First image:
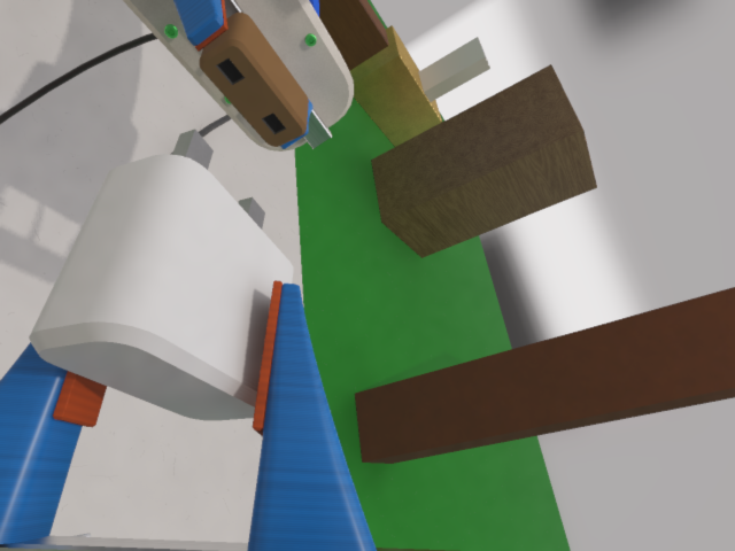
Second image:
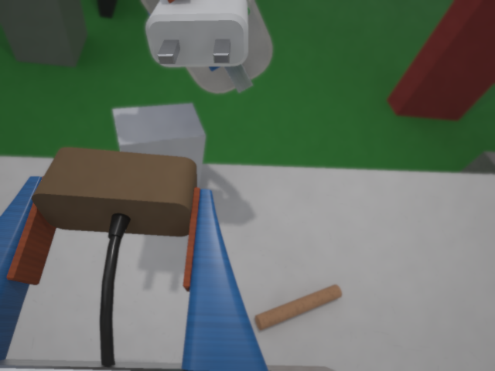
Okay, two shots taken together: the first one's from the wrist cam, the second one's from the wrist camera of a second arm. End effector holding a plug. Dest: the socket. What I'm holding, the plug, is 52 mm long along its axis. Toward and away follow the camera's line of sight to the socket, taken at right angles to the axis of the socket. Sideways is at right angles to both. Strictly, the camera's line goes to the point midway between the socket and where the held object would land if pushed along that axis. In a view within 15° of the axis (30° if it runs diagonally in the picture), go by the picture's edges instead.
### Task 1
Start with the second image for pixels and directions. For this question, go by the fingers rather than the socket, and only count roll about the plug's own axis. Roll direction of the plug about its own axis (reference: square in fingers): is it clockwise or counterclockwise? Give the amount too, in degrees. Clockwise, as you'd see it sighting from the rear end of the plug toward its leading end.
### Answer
counterclockwise, 26 deg
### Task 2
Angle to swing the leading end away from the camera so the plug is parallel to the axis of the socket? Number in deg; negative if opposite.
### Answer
4
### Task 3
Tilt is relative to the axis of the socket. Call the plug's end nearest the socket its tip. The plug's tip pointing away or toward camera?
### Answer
toward
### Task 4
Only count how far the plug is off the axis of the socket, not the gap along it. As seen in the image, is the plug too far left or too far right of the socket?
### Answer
Too far right
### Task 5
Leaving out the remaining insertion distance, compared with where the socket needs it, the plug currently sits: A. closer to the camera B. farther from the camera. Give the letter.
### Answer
A
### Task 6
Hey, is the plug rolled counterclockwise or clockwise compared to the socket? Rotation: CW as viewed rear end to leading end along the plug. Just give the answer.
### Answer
clockwise
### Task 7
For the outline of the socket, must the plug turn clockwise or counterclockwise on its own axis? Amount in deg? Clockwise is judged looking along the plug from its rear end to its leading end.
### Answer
counterclockwise, 8 deg
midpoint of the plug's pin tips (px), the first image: [227, 175]
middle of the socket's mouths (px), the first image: [253, 99]
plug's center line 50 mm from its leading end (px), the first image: [171, 378]
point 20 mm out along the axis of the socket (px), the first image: [245, 138]
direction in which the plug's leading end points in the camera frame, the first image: [0.03, -0.84, 0.54]
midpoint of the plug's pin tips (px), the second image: [193, 59]
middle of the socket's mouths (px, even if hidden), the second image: [136, 169]
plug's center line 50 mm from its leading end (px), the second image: [204, 16]
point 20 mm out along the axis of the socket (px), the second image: [150, 127]
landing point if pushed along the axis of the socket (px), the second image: [172, 150]
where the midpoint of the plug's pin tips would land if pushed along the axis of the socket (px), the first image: [253, 56]
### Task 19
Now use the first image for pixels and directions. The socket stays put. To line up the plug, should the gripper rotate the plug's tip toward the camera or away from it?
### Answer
Rotate the tip 3° away from the camera.
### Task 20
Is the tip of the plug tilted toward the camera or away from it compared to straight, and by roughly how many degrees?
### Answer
Toward the camera, 3°
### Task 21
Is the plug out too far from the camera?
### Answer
No
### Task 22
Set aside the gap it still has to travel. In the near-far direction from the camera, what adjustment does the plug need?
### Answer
Move it farther from the camera.
